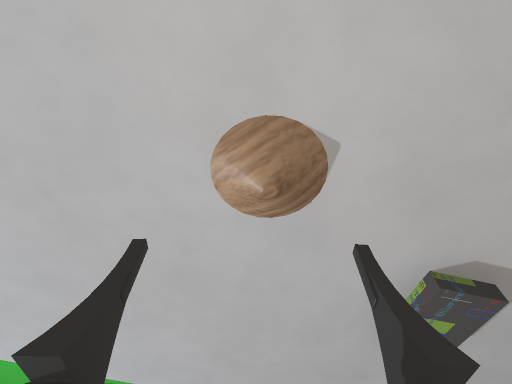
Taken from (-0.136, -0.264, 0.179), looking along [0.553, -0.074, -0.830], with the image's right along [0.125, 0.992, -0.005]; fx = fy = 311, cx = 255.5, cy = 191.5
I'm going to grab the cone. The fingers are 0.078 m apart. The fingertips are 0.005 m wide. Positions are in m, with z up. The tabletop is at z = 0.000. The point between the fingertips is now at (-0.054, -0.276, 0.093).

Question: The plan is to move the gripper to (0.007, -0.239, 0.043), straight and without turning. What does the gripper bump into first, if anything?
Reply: Nothing
